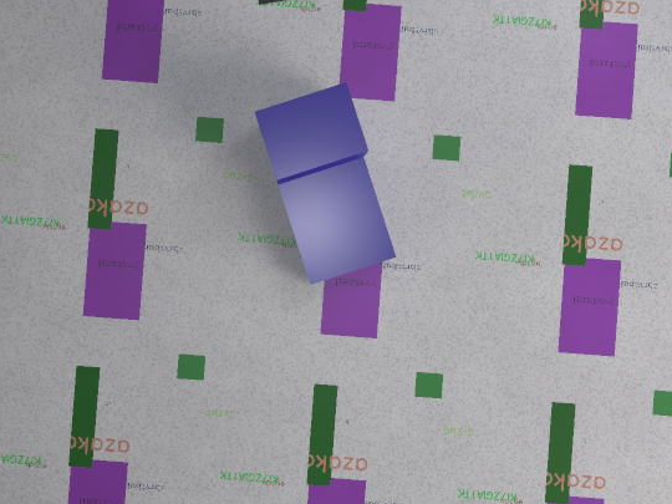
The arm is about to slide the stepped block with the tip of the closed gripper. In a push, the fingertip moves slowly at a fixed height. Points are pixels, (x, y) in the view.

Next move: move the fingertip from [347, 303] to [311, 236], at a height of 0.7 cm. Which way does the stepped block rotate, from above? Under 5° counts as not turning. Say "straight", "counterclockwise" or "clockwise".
clockwise
